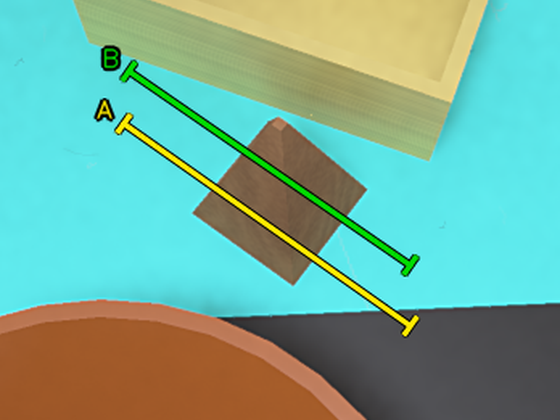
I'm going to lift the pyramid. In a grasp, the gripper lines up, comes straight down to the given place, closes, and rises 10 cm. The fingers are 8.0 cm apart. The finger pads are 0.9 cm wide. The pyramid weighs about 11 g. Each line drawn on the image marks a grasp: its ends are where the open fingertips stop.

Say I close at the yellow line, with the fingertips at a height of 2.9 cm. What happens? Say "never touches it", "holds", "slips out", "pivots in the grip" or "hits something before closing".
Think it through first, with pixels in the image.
Open fingertips: (123, 123) and (410, 326)
Way in: clear.
Between the pads: nothing. They close 0.4 cm to the side of it.
Answer: never touches it
